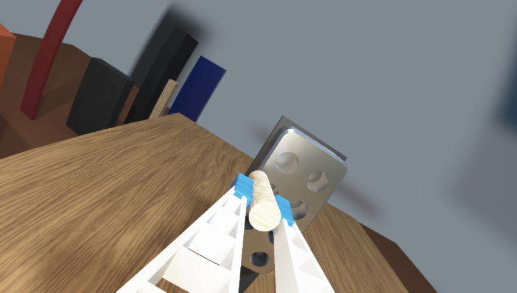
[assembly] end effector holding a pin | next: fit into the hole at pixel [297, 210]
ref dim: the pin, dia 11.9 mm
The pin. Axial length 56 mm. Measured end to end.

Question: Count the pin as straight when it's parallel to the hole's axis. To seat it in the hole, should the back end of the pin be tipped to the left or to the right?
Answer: left

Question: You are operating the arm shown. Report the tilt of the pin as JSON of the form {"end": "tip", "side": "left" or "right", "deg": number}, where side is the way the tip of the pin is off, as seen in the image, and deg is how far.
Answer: {"end": "tip", "side": "left", "deg": 4}

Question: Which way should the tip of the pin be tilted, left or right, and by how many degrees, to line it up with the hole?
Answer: Right, 4 degrees

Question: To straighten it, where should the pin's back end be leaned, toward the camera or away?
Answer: It should be leaned away from the camera.

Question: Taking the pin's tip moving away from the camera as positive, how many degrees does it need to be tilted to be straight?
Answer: -4°

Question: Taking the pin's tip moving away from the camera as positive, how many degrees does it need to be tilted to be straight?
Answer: -4°

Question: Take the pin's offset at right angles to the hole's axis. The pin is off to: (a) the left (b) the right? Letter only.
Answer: a

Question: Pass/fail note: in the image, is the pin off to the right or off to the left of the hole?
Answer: Off to the left

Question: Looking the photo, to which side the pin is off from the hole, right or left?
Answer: Left

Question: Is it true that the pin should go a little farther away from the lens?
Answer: Yes
